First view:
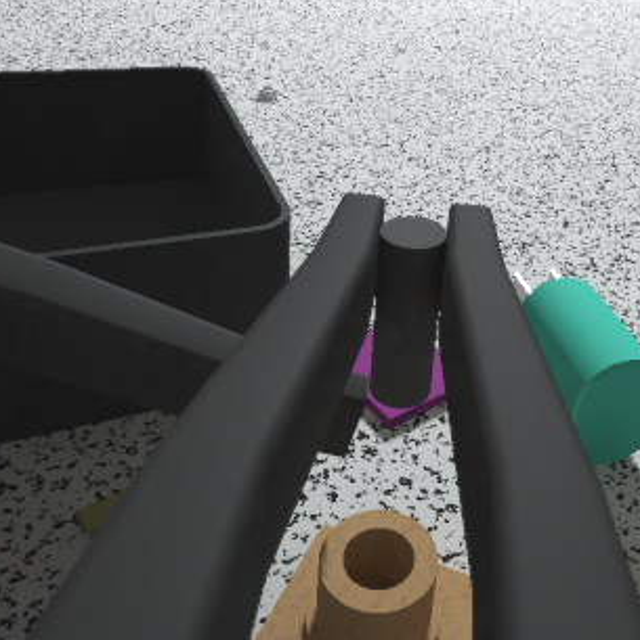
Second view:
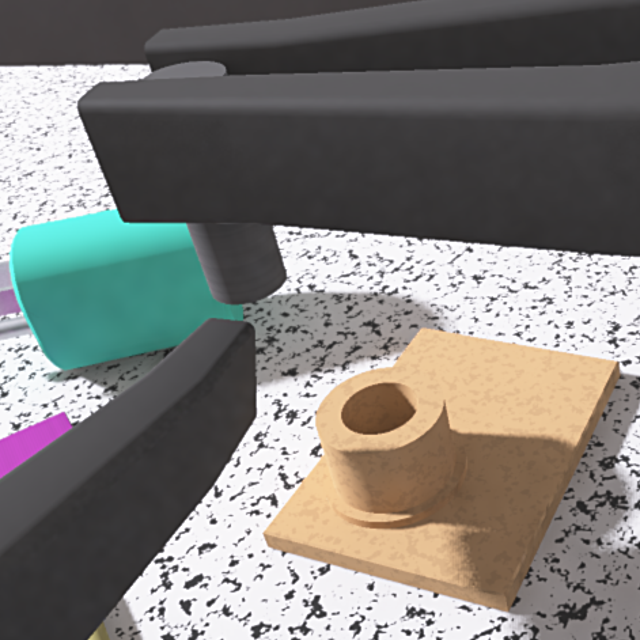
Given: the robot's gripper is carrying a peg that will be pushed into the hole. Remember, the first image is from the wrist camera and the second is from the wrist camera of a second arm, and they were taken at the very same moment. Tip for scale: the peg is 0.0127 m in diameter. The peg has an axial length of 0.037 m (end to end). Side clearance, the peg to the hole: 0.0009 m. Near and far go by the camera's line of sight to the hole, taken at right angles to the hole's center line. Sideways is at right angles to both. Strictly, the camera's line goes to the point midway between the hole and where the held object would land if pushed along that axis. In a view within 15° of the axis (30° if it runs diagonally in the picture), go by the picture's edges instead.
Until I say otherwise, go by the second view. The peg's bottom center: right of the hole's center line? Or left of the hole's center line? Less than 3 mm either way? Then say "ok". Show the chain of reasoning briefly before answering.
Bottom at [249, 282], hole at [380, 407]
Gap along the axis ≈ 28.3 mm
Pushed straight in, it lands at [290, 407]
Its miss has a component of 86.1 px left
Scale that way ≈ 5.57 px/mm
Offset = 86.1 / 5.57 = 15.5 mm
=> left

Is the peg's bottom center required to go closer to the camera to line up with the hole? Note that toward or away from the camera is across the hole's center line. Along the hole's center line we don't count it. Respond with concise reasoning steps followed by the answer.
The second view: bottom at [249, 282], hole at [380, 407]
The first view: bottom at [400, 387], hole at [379, 557]
Let g be the gap along the axis, d the offset away from the second view's camera, and s the offset to the right in the second view
s ≈ -15.5 mm
In the second view it looks 26.2 mm out along the axis: 0.77 g + 0.64 d + 0.04 s = 26.2
In the first view it looks 1.1 mm across the axis (right is positive): 0.92 d + 0.4 s = 1.1
Solving: g = 28.2 mm, d = 7.9 mm
=> yes

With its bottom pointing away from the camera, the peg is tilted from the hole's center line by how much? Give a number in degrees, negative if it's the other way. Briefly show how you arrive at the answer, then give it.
If it were straight, the peg would be seen about 59° from end-on
It's seen about 59° from end-on
Its back end leans 59 - 59 = 0°
=> 0
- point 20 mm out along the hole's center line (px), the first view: [385, 482]
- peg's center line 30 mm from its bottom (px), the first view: [411, 262]
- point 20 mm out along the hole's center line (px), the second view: [358, 321]
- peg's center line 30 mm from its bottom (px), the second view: [196, 120]
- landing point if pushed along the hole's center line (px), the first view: [390, 490]
